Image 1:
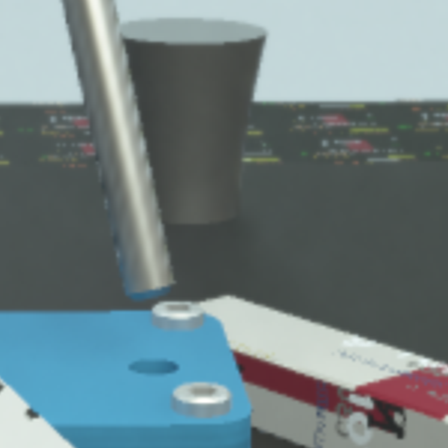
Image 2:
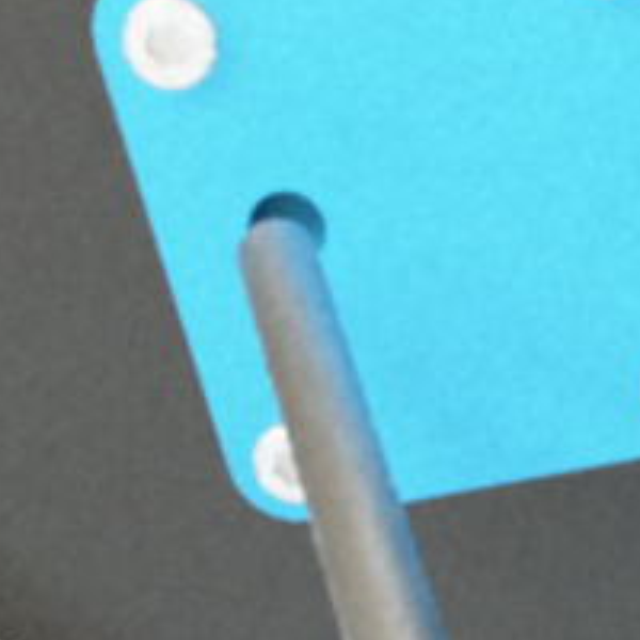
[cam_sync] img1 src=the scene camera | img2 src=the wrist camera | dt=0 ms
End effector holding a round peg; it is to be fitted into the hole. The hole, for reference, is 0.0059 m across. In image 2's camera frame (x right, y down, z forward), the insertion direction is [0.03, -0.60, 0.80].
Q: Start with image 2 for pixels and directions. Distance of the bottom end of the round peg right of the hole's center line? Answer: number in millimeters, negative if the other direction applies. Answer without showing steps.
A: -0.5
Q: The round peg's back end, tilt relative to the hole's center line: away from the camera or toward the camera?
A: away
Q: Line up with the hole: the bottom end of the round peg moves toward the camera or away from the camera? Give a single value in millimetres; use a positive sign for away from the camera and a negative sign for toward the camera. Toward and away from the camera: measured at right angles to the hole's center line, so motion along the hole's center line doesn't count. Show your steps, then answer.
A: Image 2: tip at [274, 248], hole at [286, 230]
Image 1: tip at [151, 296], hole at [154, 366]
Let g be the gap along the axis, d the offset away from image 2's camera, and s the offset to the right in image 2
s ≈ -0.5 mm
In image 2 it looks 1.5 mm out along the axis: 0.38 g + 0.93 d = 1.5
In image 1 it looks 7.8 mm out along the axis: 0.96 g + 0.27 d + 0.13 s = 7.8
Solving: g = 8.7 mm, d = -2.0 mm
Answer: 2.0
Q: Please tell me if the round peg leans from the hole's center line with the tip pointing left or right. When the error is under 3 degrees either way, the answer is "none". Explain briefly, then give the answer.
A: Tip at [274, 248]
30 mm back along its center line: [351, 501]
If it were straight, that would be at [222, 438]
The difference has a component of 142.3 px right
At about 16.52 px/mm, that's 142.3 / 16.52 = 8.6 mm
Its back end leans asin(8.6 / 30) = 17° that way, so its tip points left
Answer: left
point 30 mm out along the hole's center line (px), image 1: [157, 99]
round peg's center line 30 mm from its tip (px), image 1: [92, 21]
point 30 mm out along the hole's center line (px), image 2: [240, 406]
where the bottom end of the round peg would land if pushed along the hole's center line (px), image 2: [286, 203]
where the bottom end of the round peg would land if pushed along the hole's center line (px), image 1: [150, 372]
